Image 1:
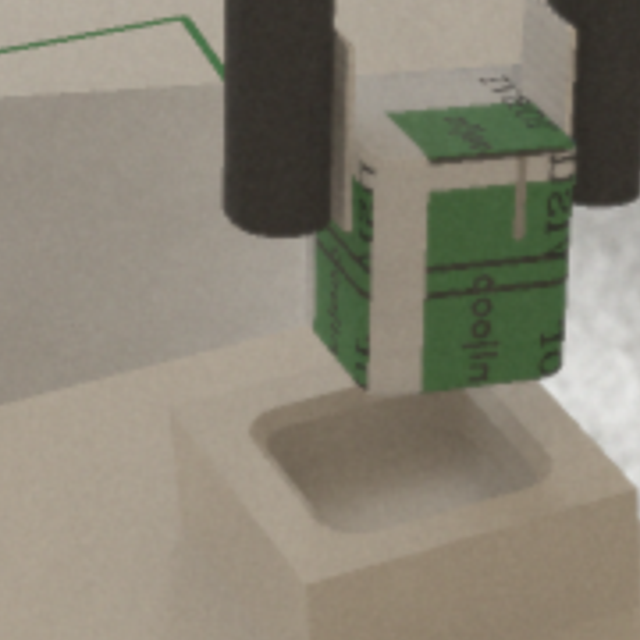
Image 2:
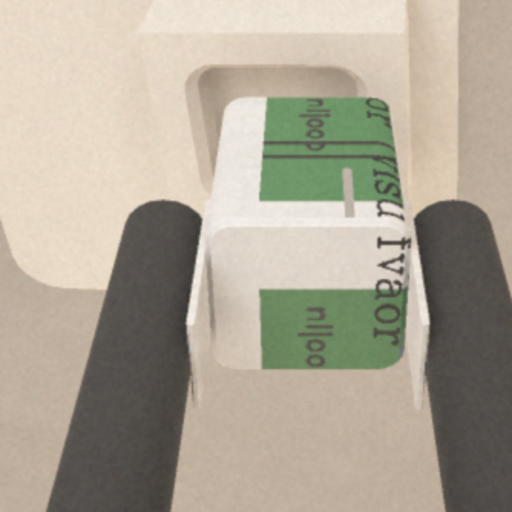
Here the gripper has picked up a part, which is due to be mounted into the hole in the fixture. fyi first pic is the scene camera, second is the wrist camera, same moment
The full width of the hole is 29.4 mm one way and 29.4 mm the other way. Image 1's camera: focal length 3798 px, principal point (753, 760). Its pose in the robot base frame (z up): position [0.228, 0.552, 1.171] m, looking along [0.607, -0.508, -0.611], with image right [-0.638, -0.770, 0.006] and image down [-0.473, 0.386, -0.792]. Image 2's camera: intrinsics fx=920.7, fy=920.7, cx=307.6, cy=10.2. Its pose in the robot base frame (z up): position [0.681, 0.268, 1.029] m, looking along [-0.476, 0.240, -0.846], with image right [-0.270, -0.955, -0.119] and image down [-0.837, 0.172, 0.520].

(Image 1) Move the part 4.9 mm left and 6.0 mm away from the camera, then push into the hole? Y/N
No. That move goes the wrong way. Tilt the part's tail end 4.8° left and 7.2° toward the camera, pivoting on its leading end. Turn it 4.1° counterclockwise, as seen from its tail end. Move the part 4.9 mm left and 6.0 mm toward the camera. Then slide it straight in.
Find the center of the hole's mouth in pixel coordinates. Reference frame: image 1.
(400, 447)
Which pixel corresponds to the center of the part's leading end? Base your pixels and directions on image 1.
(432, 347)
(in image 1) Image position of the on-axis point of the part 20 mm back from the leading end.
(437, 204)
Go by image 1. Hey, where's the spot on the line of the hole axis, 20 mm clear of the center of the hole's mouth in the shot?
(392, 316)
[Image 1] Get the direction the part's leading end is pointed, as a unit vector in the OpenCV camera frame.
[-0.08, 0.86, 0.50]
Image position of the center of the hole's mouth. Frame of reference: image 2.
(280, 138)
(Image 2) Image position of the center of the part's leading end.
(308, 164)
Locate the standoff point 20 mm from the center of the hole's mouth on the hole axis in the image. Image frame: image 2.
(262, 215)
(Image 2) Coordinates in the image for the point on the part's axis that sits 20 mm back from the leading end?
(308, 243)
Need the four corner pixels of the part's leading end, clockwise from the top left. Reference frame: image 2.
(228, 99), (388, 99), (382, 226), (233, 226)
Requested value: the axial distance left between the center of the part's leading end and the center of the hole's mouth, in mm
11.4 mm
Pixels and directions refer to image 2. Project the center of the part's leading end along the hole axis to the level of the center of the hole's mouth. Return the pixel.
(315, 123)
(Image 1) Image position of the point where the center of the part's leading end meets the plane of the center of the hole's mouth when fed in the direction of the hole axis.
(436, 420)
